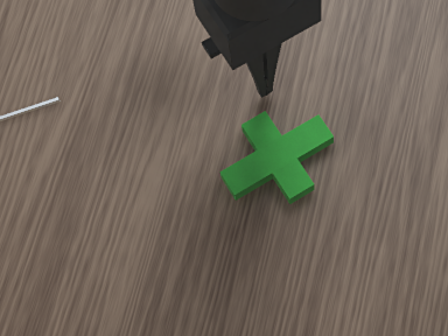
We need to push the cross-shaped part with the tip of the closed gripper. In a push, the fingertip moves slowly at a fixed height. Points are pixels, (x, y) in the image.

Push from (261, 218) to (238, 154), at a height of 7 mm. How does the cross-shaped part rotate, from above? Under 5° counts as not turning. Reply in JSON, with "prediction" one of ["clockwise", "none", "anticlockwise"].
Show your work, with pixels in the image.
In the image, it goes mostly up.
The center of mass is at (277, 157).
The push's line passes left of the center of mass.
Pushing up, left of the center of mass, turns it clockwise.
Answer: {"prediction": "clockwise"}
